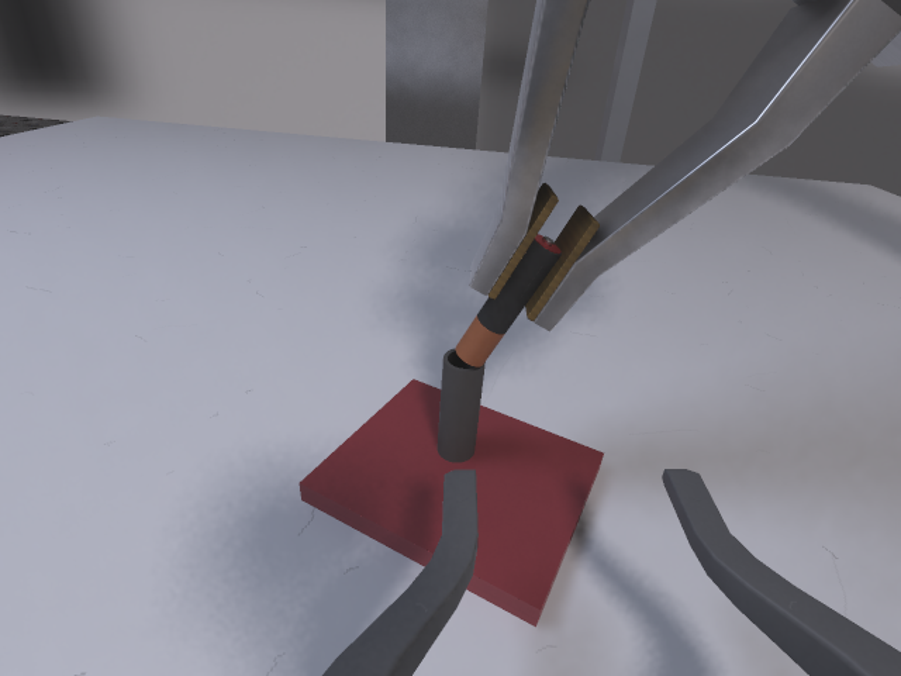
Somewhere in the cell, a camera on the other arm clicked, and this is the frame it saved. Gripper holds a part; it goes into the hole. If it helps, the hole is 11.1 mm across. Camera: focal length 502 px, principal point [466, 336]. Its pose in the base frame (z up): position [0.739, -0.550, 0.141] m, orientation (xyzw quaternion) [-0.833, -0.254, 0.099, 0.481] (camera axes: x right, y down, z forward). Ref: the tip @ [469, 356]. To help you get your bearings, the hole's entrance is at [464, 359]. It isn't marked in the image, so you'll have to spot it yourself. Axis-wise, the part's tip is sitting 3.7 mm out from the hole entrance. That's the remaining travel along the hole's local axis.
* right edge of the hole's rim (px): [481, 360]
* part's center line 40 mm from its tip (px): [538, 254]
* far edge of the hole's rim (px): [465, 350]
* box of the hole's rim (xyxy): [447, 350, 481, 368]
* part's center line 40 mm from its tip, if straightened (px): [480, 236]
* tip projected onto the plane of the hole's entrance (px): [468, 365]
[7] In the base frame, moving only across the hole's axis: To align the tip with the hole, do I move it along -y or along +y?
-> +y
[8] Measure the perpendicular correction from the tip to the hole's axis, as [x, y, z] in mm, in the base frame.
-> [-3.0, 2.5, 0.0]
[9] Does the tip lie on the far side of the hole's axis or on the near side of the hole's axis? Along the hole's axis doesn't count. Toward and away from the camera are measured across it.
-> near side
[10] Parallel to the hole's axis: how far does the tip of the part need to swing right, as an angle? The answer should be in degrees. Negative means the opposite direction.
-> 25
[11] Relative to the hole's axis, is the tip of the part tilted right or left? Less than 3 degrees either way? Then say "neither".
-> left
